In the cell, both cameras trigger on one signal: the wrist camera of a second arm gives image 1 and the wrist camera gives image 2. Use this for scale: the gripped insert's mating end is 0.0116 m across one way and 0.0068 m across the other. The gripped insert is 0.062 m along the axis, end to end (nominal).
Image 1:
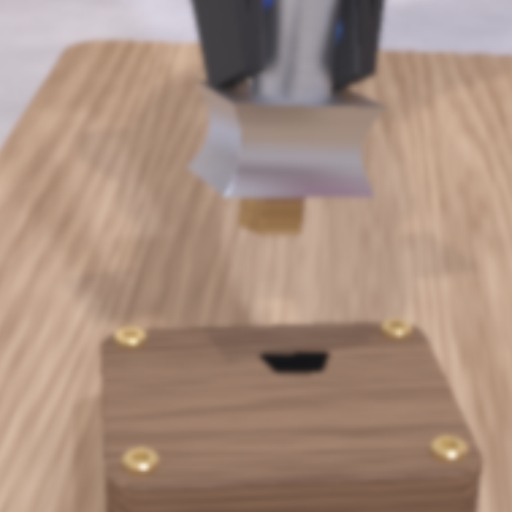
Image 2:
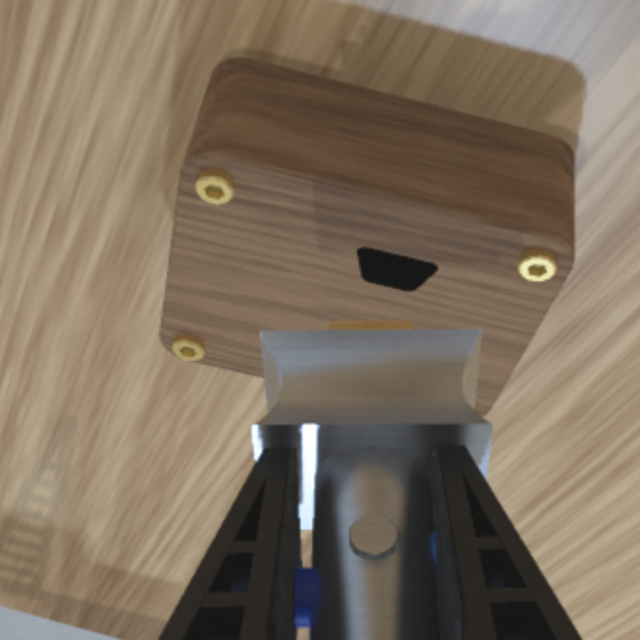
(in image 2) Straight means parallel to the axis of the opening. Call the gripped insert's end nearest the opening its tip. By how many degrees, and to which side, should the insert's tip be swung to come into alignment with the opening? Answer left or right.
6 degrees, right
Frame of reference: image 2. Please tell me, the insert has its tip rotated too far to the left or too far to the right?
Too far to the left.
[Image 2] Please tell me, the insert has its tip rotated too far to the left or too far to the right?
Too far to the left.
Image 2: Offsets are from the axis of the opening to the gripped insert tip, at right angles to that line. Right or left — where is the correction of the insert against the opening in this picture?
Right
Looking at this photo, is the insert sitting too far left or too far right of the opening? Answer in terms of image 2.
It's sitting too far left.
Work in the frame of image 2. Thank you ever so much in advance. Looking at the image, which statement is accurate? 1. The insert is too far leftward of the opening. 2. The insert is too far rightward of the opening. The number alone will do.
1
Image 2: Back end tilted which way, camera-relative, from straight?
Toward the camera.
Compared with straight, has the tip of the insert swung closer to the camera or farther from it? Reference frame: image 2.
farther
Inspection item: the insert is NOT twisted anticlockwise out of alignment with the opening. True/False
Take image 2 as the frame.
False
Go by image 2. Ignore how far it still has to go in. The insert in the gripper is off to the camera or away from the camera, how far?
To the camera, 9.7 mm.
